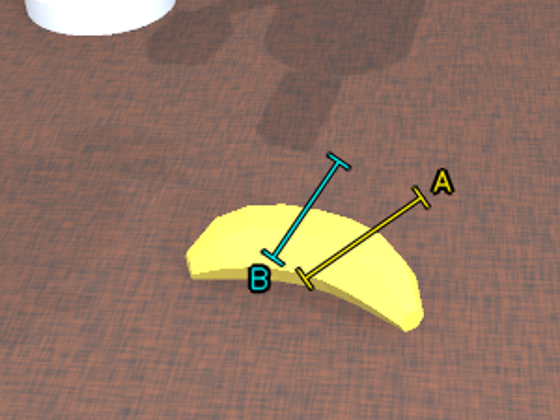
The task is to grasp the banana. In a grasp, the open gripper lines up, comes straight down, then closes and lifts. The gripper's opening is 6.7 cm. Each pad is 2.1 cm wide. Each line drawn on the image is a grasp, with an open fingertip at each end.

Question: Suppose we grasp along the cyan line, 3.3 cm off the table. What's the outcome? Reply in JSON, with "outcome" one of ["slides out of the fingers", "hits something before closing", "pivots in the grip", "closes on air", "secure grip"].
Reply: {"outcome": "closes on air"}
